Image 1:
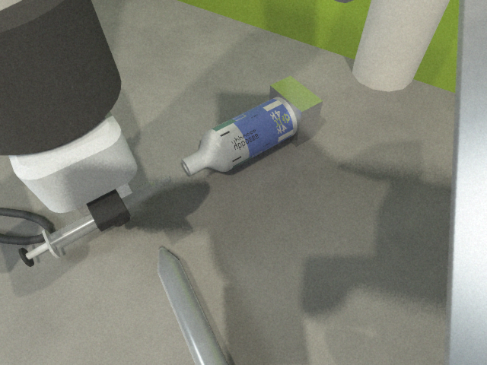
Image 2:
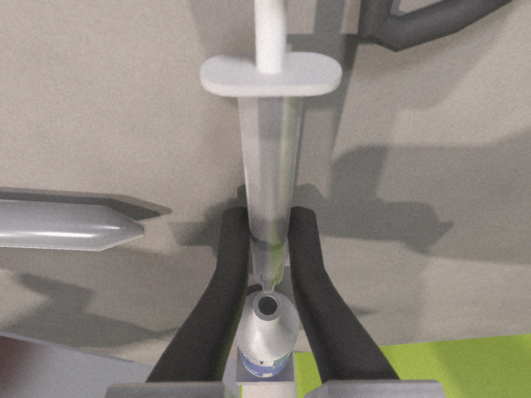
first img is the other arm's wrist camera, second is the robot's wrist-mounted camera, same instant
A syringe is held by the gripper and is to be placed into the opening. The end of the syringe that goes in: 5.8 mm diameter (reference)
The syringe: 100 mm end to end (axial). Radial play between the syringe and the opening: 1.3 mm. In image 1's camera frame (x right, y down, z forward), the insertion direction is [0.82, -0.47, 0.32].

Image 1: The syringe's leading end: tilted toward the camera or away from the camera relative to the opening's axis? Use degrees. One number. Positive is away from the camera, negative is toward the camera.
0
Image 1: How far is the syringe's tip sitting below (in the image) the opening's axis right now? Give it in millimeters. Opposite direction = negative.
1
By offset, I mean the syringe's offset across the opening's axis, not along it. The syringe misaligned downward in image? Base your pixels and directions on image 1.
Yes
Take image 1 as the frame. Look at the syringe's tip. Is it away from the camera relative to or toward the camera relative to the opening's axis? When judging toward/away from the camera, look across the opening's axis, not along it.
away
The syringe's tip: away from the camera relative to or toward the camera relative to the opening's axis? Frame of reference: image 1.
away
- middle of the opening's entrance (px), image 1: [185, 167]
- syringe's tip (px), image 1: [170, 177]
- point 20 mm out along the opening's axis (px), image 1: [160, 180]
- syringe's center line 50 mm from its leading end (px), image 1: [102, 215]
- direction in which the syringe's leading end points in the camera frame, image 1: [0.81, -0.49, 0.32]
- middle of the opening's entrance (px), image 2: [267, 304]
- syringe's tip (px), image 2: [268, 288]
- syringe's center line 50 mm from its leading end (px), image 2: [269, 209]
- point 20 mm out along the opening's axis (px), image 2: [269, 286]
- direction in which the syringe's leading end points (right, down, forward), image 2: [0.00, 0.65, 0.76]
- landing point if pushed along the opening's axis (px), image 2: [267, 300]
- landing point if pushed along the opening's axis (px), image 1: [186, 169]
